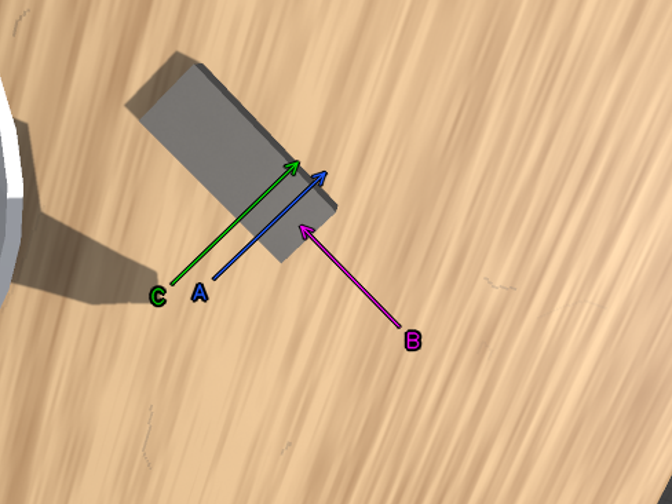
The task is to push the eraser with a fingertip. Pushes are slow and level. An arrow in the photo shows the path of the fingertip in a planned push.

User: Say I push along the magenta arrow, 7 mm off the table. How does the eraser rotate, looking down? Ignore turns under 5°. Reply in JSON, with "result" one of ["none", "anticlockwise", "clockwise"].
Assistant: {"result": "none"}
